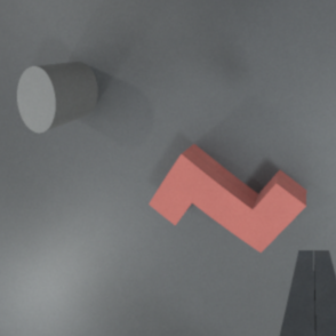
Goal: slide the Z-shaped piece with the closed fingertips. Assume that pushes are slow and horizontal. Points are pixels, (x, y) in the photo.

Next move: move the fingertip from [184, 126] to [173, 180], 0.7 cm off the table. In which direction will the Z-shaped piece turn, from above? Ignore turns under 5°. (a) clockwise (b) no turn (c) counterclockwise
c
